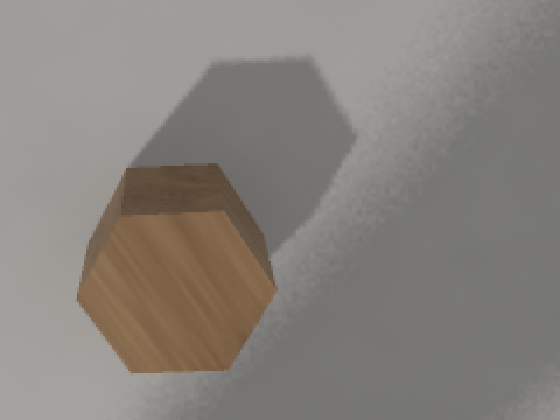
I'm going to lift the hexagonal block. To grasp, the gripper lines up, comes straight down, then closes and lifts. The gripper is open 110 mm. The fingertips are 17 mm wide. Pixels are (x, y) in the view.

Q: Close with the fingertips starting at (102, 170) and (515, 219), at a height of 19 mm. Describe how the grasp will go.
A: A finger catches its edge, and pushes it aside.
